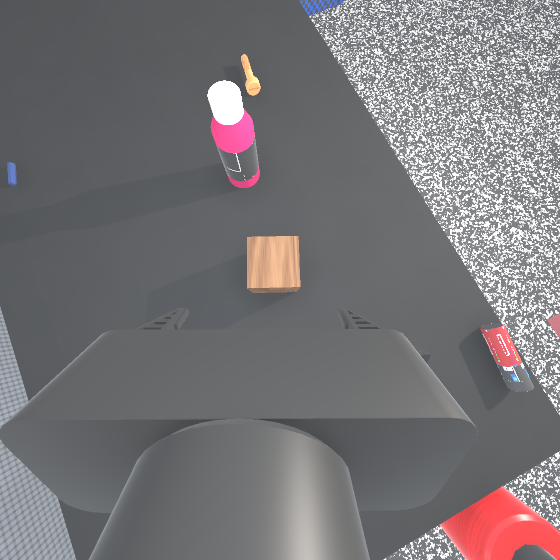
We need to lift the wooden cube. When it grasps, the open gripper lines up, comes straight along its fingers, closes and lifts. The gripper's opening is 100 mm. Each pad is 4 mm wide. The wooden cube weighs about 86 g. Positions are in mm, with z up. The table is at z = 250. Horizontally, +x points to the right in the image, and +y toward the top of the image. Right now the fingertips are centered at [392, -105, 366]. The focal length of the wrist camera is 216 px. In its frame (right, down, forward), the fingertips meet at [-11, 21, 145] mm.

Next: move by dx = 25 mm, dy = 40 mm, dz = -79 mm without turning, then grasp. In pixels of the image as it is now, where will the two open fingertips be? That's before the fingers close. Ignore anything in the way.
[245, 273] and [339, 273]

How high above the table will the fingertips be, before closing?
37 mm

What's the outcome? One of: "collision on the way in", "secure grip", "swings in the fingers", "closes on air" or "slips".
secure grip

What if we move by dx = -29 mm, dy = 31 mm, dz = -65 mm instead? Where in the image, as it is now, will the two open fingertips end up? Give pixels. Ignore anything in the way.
[188, 279] and [289, 279]

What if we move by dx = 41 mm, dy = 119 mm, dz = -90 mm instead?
[262, 207] and [348, 208]

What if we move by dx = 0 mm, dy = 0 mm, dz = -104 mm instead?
[225, 311] and [313, 311]

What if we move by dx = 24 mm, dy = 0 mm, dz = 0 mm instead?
[225, 310] and [373, 310]

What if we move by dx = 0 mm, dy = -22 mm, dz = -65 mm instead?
[215, 334] and [320, 333]

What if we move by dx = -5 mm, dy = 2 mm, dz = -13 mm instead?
[189, 308] and [326, 308]

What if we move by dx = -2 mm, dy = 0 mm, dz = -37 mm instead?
[204, 310] and [323, 310]

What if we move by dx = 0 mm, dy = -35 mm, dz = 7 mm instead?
[180, 368] and [343, 367]
